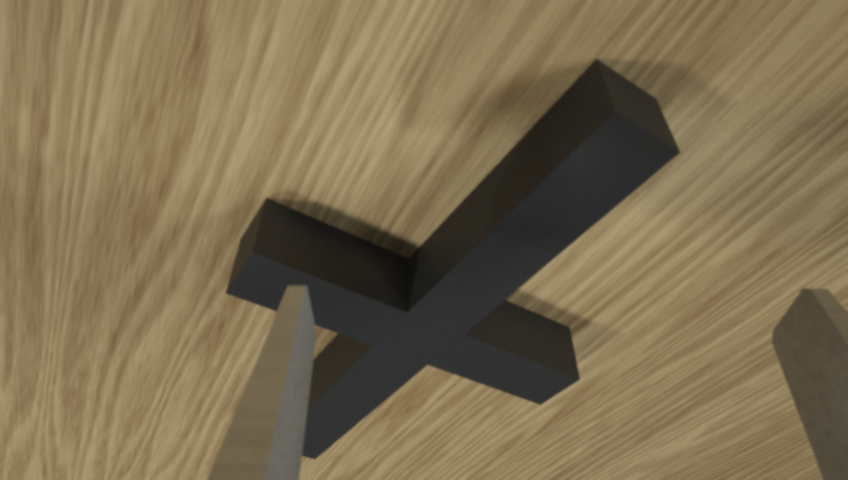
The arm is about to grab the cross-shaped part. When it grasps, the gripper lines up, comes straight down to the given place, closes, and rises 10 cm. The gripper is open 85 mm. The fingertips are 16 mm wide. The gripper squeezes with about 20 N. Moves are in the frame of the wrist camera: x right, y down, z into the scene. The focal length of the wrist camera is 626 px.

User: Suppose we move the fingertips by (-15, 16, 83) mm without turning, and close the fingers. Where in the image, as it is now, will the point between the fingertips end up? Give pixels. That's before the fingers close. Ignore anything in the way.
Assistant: (447, 329)

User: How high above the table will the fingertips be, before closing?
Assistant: 5 mm

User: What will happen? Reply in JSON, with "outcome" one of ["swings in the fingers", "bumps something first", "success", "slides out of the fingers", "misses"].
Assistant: {"outcome": "success"}

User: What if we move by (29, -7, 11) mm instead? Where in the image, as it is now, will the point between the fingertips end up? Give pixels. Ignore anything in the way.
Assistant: (687, 266)

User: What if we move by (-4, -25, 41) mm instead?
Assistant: (500, 187)

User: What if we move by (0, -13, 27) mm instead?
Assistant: (525, 237)

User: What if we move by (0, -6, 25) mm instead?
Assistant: (526, 270)

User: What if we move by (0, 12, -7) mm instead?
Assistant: (558, 385)

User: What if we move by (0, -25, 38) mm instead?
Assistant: (516, 186)

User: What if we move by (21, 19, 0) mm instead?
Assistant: (667, 418)
